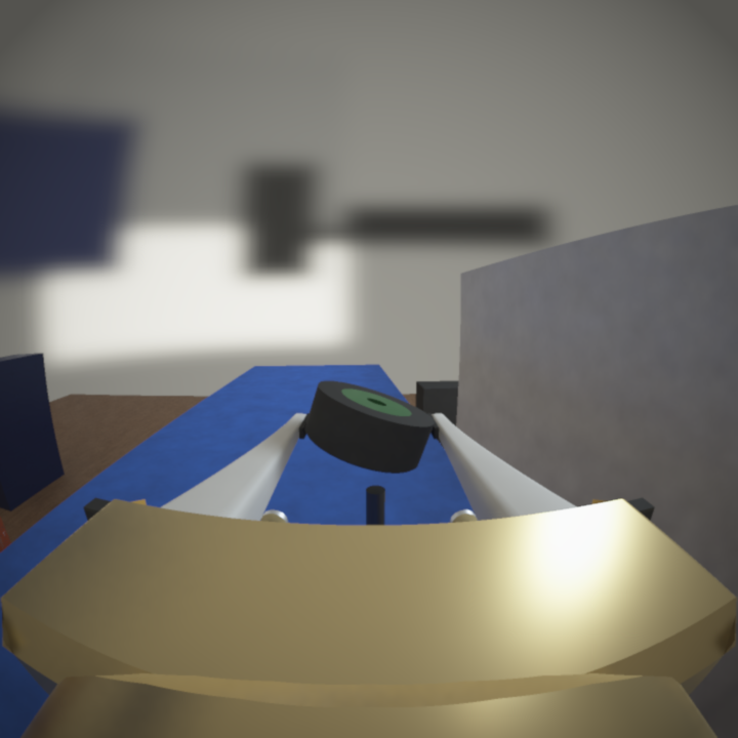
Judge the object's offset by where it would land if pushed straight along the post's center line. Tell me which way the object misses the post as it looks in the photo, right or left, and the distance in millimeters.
Left, 6 millimeters
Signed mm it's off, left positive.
6 mm
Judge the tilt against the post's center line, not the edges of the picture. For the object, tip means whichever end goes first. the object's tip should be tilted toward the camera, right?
no
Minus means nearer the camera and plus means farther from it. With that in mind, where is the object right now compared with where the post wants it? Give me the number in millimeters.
+6 mm
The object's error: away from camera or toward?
Away from the camera.
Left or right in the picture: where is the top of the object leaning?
Right
